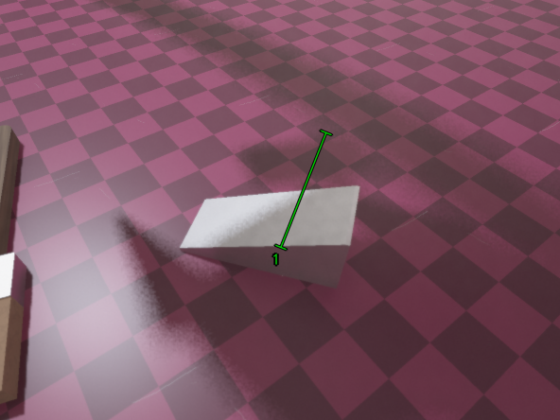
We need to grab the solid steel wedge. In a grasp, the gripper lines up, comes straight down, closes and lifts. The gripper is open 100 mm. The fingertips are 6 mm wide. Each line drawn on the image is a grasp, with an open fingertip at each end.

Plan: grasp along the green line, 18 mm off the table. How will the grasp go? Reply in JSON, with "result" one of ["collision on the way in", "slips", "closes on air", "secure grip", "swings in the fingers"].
{"result": "collision on the way in"}
